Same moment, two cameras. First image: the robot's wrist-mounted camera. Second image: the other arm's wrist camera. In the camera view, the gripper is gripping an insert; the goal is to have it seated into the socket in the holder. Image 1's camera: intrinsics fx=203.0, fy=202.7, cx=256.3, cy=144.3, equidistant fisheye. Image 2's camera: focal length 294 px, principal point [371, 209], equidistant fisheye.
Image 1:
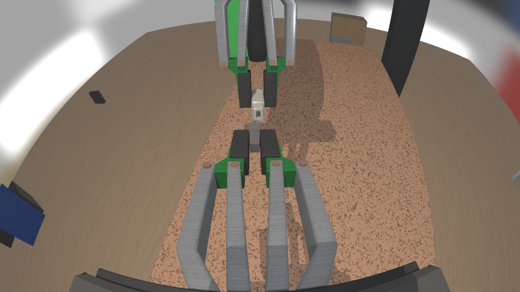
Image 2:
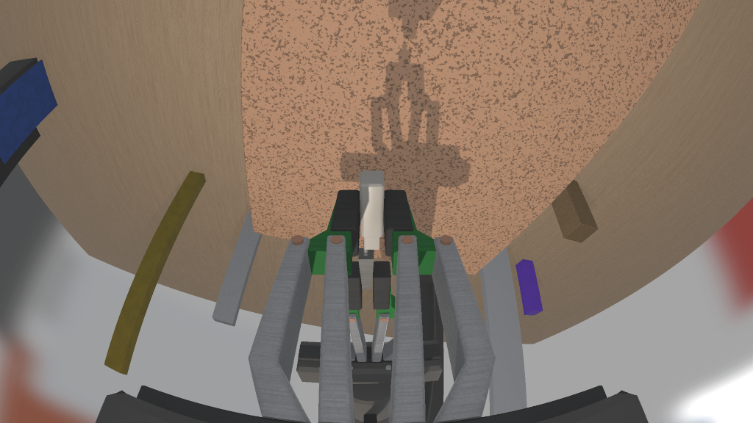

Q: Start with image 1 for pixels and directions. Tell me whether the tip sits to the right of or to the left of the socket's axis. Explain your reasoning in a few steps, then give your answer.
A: Tip at [254, 123], socket at [258, 114]
Gap along the axis ≈ 4.5 mm
Pushed straight in, it lands at [254, 120]
Its miss has a component of 4.2 px to the left
Scale that way ≈ 1.19 px/mm
Offset = 4.2 / 1.19 = 3.5 mm
=> left
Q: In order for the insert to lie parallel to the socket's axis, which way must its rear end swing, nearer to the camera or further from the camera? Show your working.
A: Tip at [254, 123]
30 mm back along its center line: [254, 142]
If it were straight, that would be at [254, 144]
The difference has a component of 2.1 px nearer to the camera
At about 1.14 px/mm, that's 2.1 / 1.14 = 1.8 mm
Its rear end leans asin(1.8 / 30) = 3° that way, so its tip points further from the camera
=> further
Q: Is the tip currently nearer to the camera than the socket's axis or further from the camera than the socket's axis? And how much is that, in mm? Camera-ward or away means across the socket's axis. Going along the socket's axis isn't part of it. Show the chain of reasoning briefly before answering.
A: Image 1: tip at [254, 123], socket at [258, 114]
Image 2: tip at [365, 242], socket at [371, 242]
Let g be the gap along the axis, d the offset away from image 1's camera, and s the offset to the right in image 1
s ≈ -3.5 mm
In image 1 it looks 6.9 mm out along the axis: 0.47 g + 0.88 d + 0.02 s = 6.9
In image 2 it looks -0.4 mm out along the axis: 0.73 g - 0.68 d = -0.4
Solving: g = 4.6 mm, d = 5.5 mm
=> further, 5.5 mm
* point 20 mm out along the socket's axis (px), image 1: [258, 127]
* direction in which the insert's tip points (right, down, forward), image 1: [-0.02, -0.55, 0.84]
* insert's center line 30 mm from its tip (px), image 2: [366, 277]
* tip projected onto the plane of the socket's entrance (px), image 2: [365, 236]
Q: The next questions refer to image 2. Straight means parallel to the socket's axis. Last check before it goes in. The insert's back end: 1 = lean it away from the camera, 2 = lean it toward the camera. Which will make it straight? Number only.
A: 1
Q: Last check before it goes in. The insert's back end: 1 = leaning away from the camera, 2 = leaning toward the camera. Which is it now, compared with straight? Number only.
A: 2
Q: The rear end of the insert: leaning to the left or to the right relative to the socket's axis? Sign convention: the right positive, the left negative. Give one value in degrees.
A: 0
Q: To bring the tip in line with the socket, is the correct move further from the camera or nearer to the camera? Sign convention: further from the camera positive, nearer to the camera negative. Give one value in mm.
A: -5.6
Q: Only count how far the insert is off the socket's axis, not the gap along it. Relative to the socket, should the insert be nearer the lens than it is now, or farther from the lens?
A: Nearer
